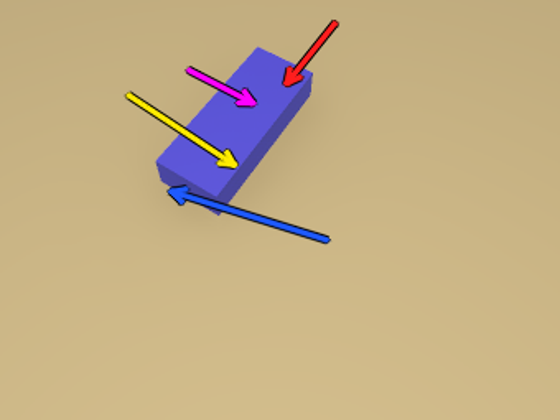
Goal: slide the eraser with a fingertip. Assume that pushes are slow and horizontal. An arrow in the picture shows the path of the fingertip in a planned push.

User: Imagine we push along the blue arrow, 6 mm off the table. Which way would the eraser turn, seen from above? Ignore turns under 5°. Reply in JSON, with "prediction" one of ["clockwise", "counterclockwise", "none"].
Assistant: {"prediction": "clockwise"}
